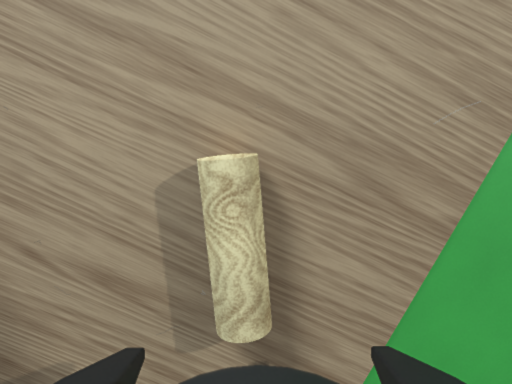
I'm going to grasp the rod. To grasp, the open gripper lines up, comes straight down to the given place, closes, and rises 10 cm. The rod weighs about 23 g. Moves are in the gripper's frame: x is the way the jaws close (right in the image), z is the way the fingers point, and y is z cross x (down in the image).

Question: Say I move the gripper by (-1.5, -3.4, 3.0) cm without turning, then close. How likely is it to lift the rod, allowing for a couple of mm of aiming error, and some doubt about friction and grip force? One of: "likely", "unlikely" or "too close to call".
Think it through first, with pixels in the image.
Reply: Open fingertips: (126, 243) and (319, 241)
Their height above the table: 0.8 cm
Way in: clear.
The fingers overlap it by 1.7 cm from their tips.
Width at the pads: 2.4 cm
Once gripped, the pads press on it head-on.
Weight: about 23 g
Center of mass: (236, 245), 0.0 cm horizontally from the middle of where it's gripped
The pads can hold that.
Answer: likely

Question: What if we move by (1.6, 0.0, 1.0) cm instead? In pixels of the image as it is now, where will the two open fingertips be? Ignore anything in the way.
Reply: (191, 337) and (402, 336)
